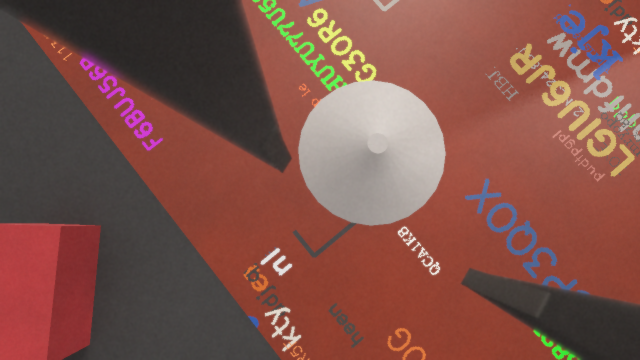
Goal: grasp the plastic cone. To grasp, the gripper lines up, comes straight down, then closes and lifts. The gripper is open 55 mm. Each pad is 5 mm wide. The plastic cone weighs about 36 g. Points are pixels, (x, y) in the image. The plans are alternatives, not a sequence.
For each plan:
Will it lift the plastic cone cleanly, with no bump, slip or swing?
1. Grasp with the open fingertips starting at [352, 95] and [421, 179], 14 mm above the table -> No.
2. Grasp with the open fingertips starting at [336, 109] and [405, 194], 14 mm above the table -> No.
